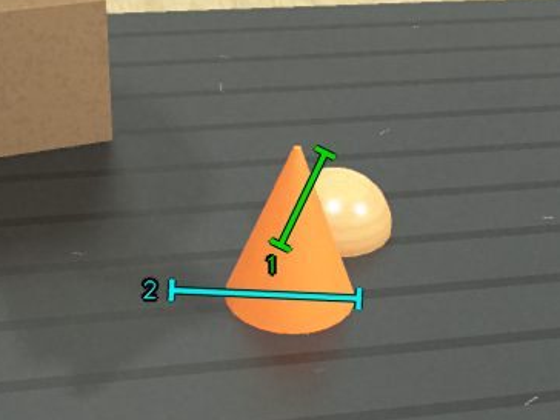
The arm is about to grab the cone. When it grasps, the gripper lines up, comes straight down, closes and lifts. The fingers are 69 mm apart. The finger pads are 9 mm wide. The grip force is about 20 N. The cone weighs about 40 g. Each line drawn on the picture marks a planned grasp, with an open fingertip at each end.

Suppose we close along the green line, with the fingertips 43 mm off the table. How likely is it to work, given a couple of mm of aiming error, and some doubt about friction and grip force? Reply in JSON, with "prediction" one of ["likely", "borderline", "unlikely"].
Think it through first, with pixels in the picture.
Open fingertips: [280, 245] and [325, 152]
Way in: clear.
The fingers overlap it by 22 mm from their tips.
Width at the pads: 17 mm
Once gripped, the pads press on it about 20° from head-on.
Weight: about 40 g
Center of mass: [291, 258], 3 mm horizontally from the middle of where it's gripped
The pads can hold that.
Answer: {"prediction": "likely"}
